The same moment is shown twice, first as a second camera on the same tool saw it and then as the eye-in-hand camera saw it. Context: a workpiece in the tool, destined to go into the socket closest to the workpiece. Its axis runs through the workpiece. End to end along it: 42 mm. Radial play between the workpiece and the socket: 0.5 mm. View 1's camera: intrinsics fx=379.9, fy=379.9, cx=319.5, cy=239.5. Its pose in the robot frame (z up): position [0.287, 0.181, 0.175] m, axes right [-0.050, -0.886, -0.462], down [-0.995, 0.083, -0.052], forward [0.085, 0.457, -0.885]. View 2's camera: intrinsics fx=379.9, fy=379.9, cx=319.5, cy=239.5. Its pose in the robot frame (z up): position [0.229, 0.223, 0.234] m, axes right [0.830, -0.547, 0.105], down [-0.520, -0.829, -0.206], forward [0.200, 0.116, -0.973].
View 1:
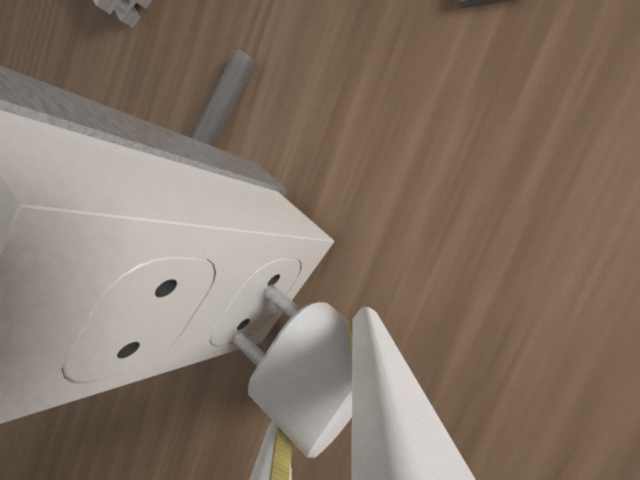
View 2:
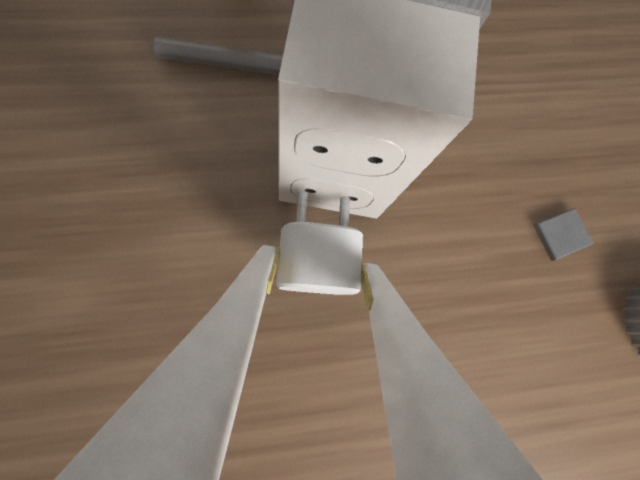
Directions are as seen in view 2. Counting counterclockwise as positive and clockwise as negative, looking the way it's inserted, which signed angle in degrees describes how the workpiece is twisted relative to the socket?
-5°
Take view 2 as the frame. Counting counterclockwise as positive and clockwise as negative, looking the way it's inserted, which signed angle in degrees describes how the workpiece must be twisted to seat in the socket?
5°
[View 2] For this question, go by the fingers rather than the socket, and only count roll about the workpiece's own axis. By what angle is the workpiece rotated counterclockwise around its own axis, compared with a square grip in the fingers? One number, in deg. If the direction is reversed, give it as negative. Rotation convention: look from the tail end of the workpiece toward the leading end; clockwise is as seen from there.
-5
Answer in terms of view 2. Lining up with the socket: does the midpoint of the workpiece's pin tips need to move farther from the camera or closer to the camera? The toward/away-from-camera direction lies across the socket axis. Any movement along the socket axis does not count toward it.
farther
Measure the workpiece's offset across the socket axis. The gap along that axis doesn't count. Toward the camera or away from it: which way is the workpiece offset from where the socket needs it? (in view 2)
Toward
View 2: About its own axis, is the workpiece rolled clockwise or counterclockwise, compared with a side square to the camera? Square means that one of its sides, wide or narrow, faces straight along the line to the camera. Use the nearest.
clockwise
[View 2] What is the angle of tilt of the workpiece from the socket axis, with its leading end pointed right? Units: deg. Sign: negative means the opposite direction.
-5
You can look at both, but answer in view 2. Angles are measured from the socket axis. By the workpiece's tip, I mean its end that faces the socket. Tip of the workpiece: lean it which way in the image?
Right
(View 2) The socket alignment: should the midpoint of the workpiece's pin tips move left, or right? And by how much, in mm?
3 mm right
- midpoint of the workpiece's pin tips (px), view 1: (252, 313)
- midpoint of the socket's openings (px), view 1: (258, 302)
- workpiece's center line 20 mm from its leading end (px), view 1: (296, 354)
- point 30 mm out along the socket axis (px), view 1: (321, 371)
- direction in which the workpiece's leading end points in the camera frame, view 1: [-0.74, -0.54, 0.41]
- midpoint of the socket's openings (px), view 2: (331, 194)
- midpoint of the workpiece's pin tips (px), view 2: (324, 194)
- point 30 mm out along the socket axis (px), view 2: (320, 260)
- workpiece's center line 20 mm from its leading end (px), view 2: (321, 239)
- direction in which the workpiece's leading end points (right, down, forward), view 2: [0.07, -0.98, 0.21]
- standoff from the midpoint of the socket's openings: 1 mm
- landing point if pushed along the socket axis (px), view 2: (324, 192)
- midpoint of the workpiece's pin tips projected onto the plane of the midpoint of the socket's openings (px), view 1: (250, 310)
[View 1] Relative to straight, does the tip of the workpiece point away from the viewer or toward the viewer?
away
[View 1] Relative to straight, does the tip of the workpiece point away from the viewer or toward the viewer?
away
